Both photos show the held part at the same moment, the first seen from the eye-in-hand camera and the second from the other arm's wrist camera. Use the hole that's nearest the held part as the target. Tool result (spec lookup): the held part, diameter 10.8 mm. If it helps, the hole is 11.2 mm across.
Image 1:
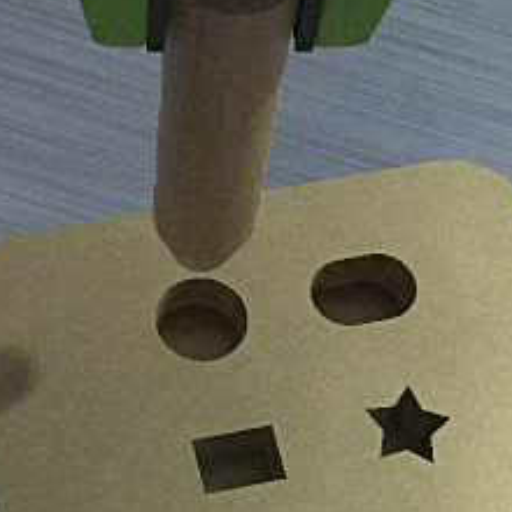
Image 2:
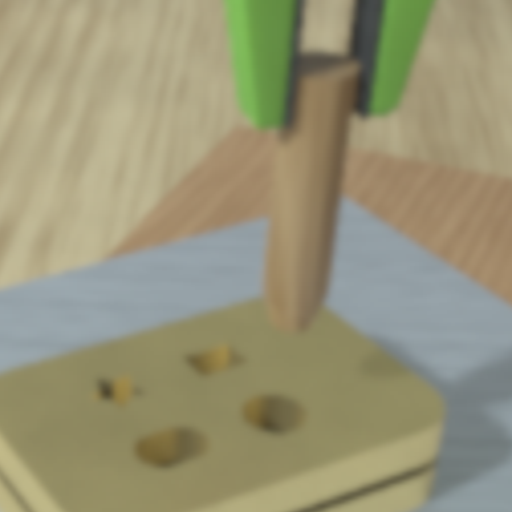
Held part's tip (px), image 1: [200, 245]
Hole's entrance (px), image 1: [201, 319]
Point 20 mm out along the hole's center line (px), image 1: [216, 236]
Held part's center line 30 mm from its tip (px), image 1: [221, 76]
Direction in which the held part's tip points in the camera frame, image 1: [0.00, 0.42, 0.91]
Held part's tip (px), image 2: [291, 321]
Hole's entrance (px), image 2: [274, 413]
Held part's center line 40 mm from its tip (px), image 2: [317, 96]
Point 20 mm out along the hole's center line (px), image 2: [283, 313]
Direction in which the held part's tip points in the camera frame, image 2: [0.01, 0.85, 0.53]
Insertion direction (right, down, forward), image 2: [0.02, 0.85, 0.53]
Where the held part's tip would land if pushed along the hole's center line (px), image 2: [282, 411]
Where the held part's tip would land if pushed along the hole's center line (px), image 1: [188, 319]
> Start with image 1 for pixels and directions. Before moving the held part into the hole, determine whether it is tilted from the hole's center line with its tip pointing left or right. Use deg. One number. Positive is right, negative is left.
1
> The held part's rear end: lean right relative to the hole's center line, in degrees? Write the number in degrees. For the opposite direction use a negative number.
-1
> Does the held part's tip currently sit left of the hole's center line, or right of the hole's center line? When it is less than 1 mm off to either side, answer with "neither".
Left
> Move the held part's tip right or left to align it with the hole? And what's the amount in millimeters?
Right, 2 mm
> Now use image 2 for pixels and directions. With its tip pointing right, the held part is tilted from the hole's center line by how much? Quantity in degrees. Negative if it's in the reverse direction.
-1
